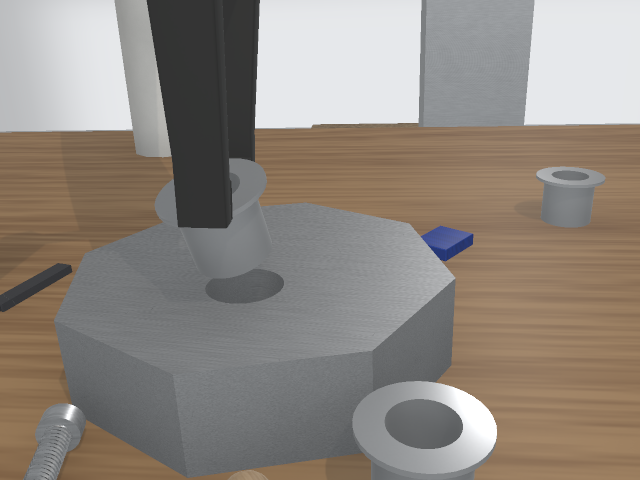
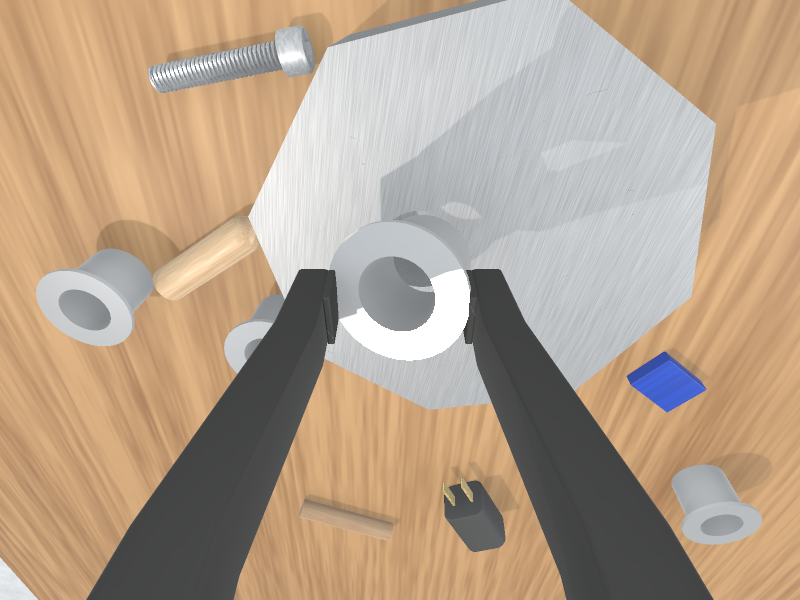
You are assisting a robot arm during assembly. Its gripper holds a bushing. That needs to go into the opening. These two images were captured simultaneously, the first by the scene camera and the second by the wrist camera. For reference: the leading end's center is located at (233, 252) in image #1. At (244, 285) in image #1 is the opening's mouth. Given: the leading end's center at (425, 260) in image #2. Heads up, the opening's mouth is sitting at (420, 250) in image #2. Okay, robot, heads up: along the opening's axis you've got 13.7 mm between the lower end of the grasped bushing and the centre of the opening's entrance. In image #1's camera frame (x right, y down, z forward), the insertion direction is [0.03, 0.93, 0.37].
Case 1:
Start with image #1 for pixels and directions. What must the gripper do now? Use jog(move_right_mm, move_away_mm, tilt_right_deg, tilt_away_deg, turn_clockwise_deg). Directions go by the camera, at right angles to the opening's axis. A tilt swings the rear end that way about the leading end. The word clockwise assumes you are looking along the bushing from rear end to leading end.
jog(3.2, -2.6, 12, 13, 0)
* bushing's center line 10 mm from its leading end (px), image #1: (226, 232)
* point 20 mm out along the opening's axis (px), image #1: (240, 239)
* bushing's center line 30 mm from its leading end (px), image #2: (396, 294)
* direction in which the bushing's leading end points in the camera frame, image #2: [0.32, -0.40, 0.86]
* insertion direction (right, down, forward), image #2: [0.07, -0.56, 0.82]
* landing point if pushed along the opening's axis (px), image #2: (426, 242)
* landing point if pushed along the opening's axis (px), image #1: (236, 283)
